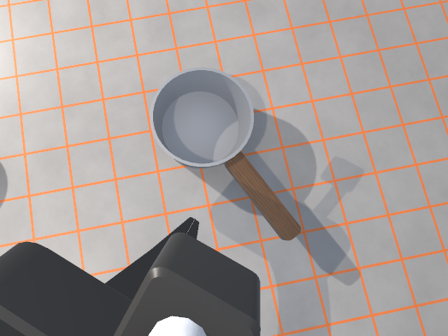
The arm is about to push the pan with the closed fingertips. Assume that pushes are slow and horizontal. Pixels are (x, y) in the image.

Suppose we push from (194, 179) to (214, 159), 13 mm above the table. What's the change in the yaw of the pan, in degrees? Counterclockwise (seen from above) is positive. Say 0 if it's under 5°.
12
